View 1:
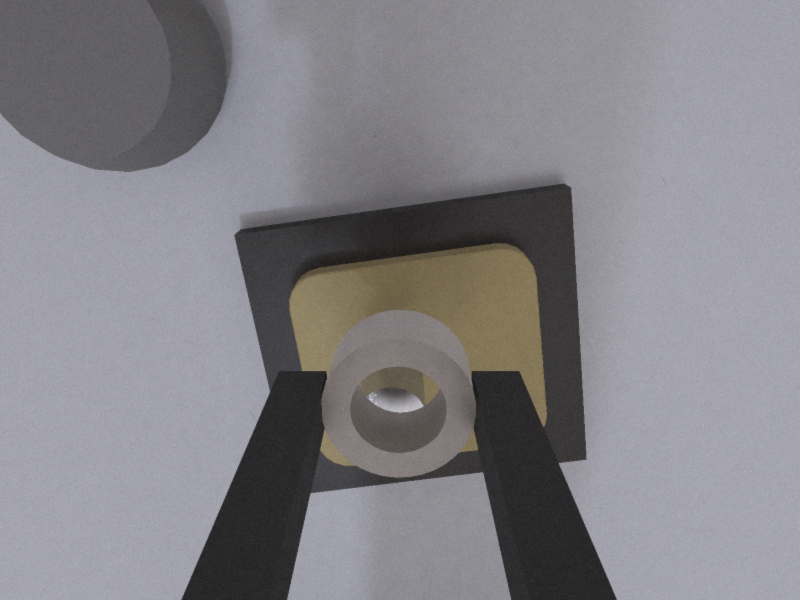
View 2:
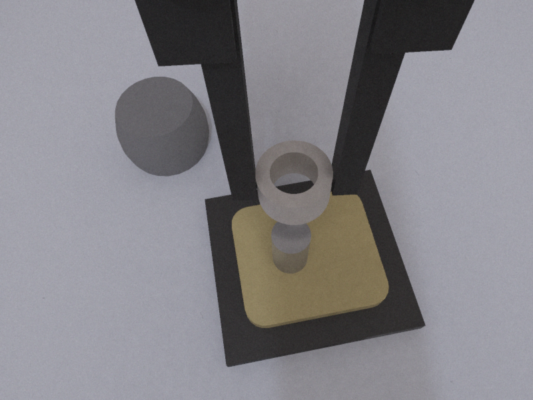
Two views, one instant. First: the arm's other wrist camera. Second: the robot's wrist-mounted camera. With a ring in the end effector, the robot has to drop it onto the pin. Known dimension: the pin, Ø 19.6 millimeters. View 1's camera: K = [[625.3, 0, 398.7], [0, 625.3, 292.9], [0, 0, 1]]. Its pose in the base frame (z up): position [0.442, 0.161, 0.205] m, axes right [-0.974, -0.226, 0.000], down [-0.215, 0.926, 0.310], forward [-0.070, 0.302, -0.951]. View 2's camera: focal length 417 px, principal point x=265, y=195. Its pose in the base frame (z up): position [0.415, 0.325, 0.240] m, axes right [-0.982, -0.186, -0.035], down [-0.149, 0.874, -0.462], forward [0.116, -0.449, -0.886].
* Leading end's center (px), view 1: x=400, y=374
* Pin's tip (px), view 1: x=391, y=419
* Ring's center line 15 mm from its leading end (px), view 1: x=398, y=401
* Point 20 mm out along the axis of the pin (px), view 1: x=390, y=459
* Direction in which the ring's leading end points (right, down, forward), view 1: [0.02, -0.31, 0.95]
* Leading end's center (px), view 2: x=293, y=192
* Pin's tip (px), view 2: x=291, y=234
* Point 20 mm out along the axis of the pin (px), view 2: x=291, y=217
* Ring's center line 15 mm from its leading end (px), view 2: x=293, y=177
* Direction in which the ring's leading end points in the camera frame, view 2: [0.06, 0.46, 0.89]
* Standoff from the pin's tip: 9.6 mm
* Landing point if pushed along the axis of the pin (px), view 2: x=293, y=201
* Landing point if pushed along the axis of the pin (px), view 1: x=400, y=358
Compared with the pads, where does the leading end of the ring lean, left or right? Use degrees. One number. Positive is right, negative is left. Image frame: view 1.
1
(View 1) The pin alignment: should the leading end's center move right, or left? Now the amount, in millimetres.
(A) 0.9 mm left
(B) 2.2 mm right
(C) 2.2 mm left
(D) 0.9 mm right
C
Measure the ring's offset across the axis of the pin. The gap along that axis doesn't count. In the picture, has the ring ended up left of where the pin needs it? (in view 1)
No
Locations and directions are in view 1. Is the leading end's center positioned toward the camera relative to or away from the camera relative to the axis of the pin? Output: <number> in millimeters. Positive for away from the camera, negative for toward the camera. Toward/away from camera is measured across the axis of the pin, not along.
-18.4
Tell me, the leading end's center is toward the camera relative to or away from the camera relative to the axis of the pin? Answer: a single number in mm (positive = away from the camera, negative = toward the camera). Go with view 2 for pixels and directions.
18.5
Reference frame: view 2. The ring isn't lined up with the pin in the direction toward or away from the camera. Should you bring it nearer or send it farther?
Nearer
